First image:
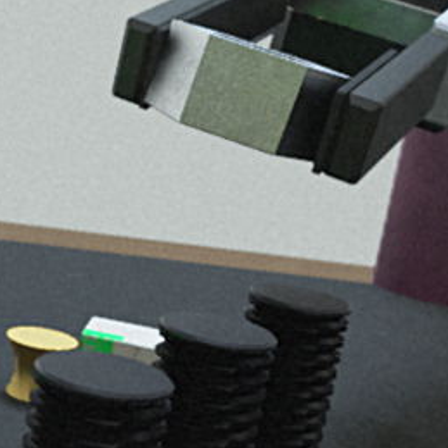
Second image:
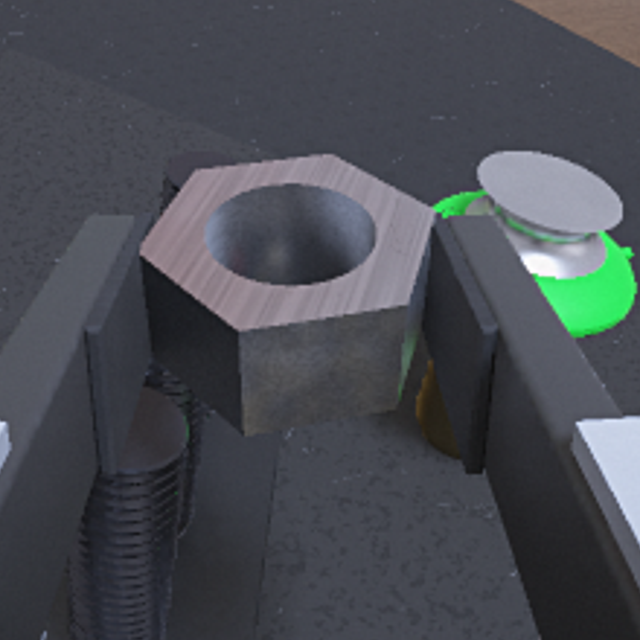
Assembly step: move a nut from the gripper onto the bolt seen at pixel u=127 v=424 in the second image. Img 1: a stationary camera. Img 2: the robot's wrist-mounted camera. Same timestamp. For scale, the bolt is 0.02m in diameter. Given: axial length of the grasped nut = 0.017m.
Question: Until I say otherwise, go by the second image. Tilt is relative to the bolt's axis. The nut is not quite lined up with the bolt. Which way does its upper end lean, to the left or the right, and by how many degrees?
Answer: To the left, 9°
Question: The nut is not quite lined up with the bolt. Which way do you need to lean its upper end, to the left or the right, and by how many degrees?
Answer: To the right, 9°
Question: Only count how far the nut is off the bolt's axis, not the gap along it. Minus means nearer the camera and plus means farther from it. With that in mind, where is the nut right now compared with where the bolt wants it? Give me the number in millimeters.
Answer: -5.6 mm
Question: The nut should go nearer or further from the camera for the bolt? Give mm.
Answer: Further, 5.6 mm.
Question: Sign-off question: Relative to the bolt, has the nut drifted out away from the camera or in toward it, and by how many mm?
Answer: In toward the camera, 5.6 mm
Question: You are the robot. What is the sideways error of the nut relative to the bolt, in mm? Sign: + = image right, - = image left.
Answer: +21.2 mm
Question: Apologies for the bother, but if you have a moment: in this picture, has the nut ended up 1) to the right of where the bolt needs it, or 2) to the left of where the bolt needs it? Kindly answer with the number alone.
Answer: 1
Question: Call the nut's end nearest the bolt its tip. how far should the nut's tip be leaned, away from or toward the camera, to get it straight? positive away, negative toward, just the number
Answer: -3°
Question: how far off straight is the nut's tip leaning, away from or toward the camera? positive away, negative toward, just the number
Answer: +3°
